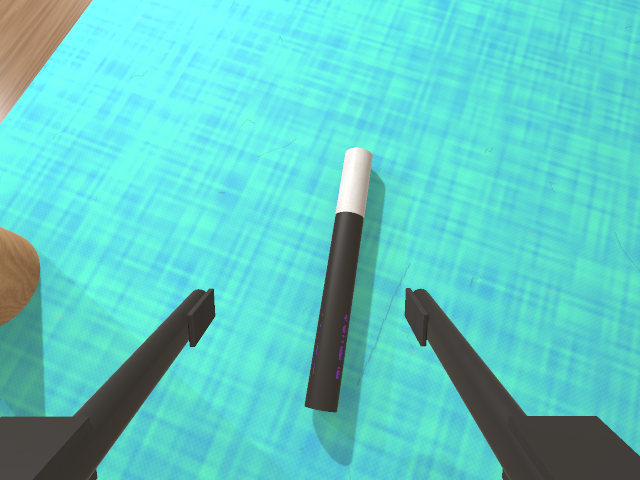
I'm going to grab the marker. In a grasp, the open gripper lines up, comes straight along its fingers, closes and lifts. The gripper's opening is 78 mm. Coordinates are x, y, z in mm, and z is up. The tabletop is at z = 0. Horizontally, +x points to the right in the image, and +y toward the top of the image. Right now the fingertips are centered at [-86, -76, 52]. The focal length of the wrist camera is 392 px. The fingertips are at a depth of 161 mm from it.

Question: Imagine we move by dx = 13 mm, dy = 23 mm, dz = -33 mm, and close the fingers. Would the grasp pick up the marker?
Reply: No.

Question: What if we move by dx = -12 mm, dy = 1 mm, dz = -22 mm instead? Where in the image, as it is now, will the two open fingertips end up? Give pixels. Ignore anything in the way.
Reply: [202, 308] and [370, 307]

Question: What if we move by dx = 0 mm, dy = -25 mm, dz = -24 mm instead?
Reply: [224, 367] and [397, 367]

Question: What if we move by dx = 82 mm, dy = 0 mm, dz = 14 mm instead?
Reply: [422, 296] and [629, 296]
